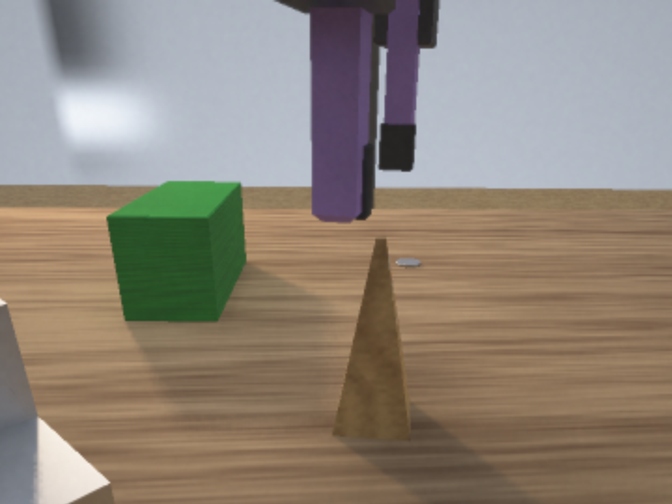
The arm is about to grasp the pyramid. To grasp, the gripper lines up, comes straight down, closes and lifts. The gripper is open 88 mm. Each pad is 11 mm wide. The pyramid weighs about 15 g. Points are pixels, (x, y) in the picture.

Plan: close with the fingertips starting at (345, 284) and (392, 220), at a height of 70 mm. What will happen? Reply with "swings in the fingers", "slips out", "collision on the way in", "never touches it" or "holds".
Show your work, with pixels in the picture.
Way in: clear.
The fingers overlap it by 4 mm from their tips.
Width at the pads: 5 mm
Once gripped, the pads press on it about 10° from head-on.
Weight: about 15 g
Center of mass: (375, 372), 0 mm horizontally from the middle of where it's gripped
The pads can hold that.
Answer: holds
